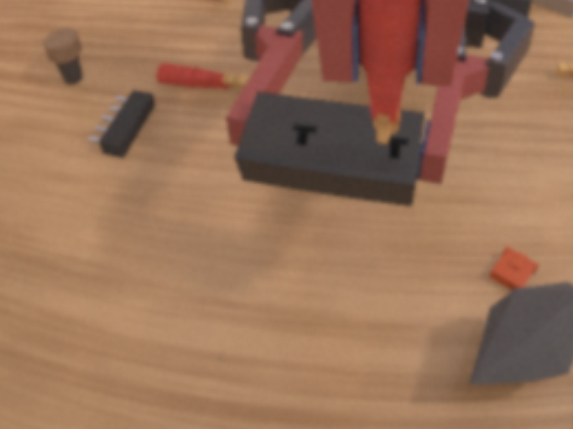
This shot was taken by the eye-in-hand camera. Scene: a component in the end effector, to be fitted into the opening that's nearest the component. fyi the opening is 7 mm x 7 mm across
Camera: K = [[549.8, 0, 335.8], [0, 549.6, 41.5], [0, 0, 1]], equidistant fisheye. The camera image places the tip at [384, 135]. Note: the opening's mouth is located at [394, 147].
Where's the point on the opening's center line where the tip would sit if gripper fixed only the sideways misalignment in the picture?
[395, 131]
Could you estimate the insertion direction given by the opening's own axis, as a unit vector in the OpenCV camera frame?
[0.05, 0.68, 0.73]
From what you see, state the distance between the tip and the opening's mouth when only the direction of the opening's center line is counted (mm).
8.2 mm
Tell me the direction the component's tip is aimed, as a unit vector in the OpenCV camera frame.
[0.05, 0.69, 0.73]
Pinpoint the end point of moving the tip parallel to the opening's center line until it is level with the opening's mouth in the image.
[384, 151]
